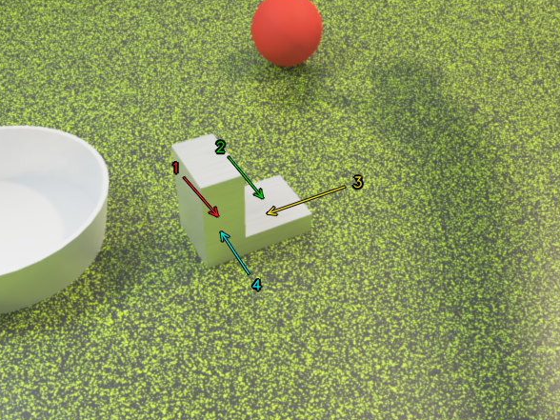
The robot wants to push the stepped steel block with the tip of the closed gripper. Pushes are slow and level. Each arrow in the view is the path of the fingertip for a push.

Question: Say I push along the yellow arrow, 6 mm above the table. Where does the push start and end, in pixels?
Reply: From [344, 186] to [268, 213]

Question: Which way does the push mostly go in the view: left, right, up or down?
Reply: left

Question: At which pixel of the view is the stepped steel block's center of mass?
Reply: [226, 205]

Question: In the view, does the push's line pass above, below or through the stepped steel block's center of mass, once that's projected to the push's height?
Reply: Through it

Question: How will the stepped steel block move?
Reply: It slides along with almost no turn.
